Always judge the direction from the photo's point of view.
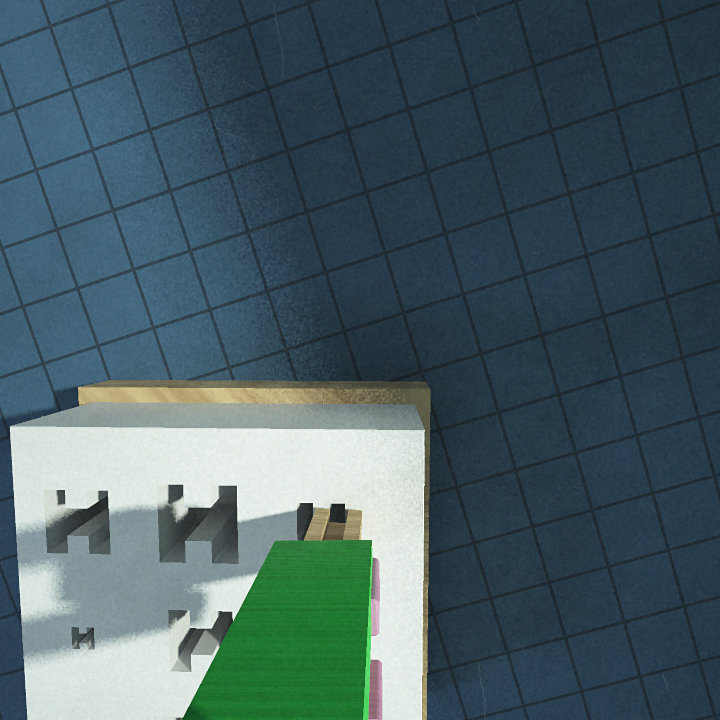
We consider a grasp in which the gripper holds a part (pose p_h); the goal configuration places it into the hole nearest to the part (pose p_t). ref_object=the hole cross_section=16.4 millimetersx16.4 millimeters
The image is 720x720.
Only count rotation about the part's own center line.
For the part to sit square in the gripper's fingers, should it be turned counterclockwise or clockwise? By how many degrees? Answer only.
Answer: Counterclockwise, 4°
